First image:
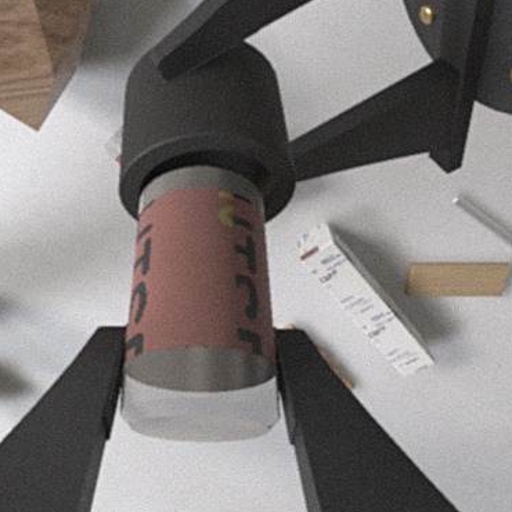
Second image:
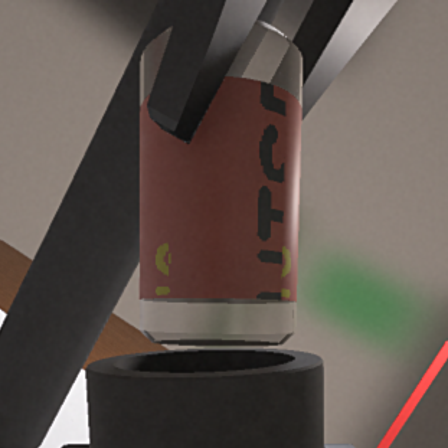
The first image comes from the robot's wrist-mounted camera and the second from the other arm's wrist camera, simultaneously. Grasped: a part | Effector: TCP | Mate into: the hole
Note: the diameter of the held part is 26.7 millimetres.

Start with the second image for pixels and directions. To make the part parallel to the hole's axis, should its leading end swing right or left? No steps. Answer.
right

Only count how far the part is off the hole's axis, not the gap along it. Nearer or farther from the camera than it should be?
farther

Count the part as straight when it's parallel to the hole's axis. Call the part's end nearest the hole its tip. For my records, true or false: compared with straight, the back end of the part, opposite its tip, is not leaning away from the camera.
False

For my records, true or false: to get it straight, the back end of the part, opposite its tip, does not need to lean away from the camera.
True

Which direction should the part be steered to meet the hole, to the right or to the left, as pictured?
It should be steered to the left.

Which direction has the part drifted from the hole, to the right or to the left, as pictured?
It has drifted to the right.
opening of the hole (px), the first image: (206, 195)
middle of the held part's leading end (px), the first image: (201, 200)
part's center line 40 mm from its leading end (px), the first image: (199, 383)
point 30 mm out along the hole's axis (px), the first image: (213, 320)
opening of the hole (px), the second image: (204, 359)
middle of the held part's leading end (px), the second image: (217, 342)
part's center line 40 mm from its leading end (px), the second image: (220, 104)
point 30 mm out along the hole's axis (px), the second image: (198, 180)
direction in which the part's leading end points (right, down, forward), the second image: [-0.01, 1.00, 0.07]
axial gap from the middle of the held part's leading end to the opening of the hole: 2.8 mm
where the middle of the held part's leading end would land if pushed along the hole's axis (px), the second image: (217, 358)
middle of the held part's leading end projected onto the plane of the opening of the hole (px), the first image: (200, 190)
